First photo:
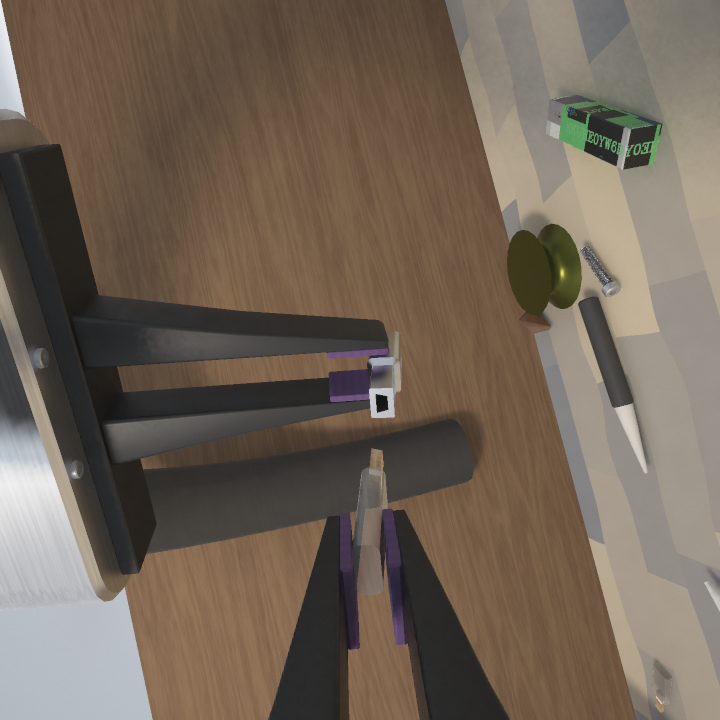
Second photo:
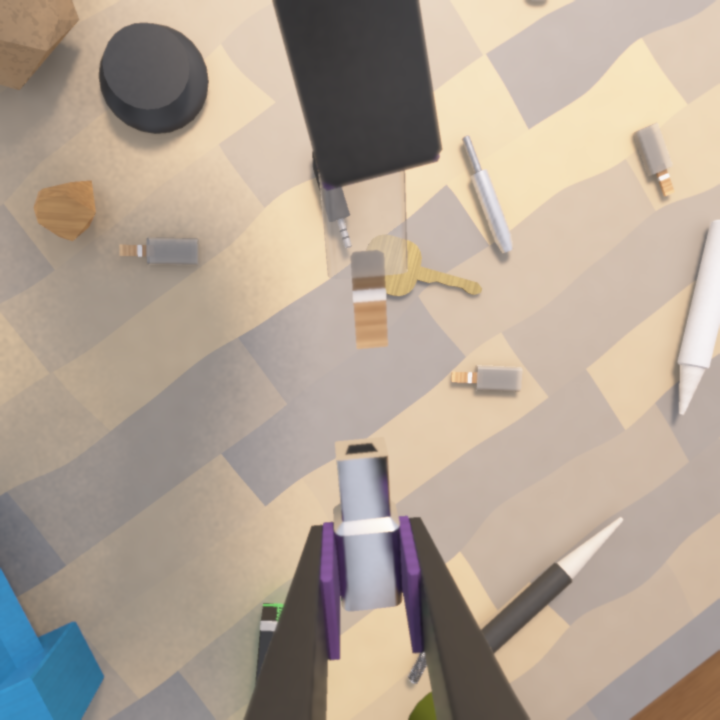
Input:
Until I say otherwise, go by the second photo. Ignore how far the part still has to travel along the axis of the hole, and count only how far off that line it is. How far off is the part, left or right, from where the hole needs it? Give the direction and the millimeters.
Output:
2.9 mm right
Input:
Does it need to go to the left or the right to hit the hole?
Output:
left
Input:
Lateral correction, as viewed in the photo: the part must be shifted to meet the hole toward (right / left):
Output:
Left
